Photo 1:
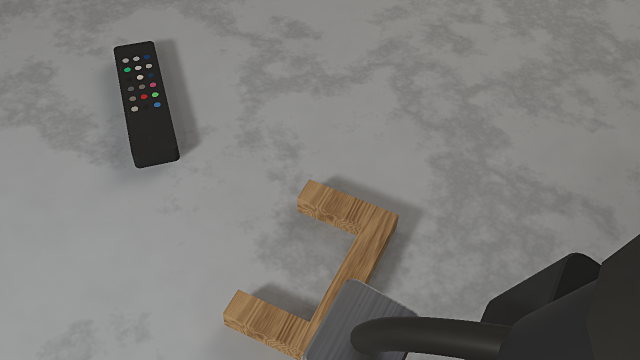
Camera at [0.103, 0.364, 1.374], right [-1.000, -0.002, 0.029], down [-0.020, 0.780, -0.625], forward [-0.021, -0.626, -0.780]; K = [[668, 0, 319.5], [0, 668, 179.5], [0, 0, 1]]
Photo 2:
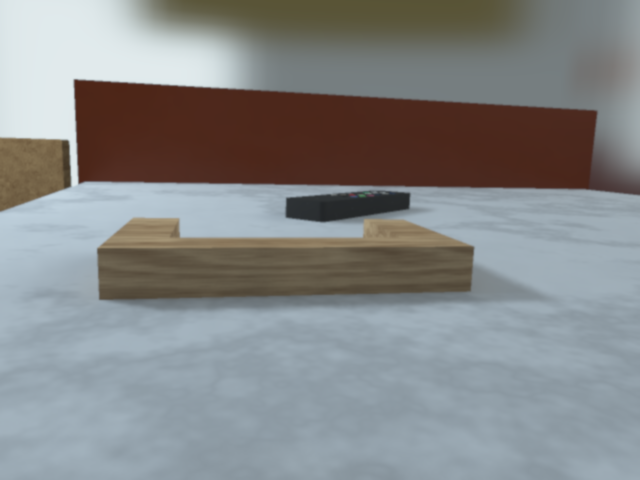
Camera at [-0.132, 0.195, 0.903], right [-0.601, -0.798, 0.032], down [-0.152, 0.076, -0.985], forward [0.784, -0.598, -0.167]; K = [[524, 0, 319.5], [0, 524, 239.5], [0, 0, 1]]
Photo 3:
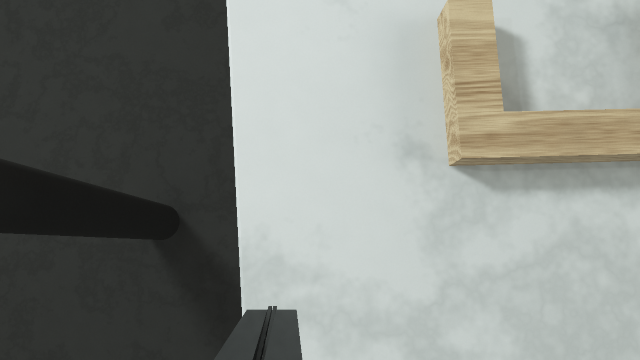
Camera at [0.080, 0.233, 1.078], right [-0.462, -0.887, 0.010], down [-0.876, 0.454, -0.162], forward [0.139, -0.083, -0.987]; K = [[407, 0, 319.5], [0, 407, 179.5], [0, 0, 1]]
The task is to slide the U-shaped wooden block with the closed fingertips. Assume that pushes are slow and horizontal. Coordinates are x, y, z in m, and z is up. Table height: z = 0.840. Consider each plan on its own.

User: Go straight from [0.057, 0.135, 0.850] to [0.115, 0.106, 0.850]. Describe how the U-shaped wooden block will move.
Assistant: It slides, and turns clockwise by about 20° (seen from above).

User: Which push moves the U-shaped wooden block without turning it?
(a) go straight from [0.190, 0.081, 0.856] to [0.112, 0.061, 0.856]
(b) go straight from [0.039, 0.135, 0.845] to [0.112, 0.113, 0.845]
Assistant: (a)

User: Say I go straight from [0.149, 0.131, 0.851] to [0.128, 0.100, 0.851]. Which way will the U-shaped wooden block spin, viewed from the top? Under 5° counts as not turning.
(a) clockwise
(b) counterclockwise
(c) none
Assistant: c

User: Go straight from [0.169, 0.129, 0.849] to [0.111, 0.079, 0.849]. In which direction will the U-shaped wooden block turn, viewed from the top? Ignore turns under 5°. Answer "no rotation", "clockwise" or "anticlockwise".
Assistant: no rotation

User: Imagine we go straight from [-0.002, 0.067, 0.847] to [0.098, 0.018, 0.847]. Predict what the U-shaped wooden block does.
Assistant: It slides, and turns counterclockwise by about 35° (seen from above).

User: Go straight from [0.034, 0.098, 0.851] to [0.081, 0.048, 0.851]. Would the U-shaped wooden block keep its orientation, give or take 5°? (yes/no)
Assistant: yes
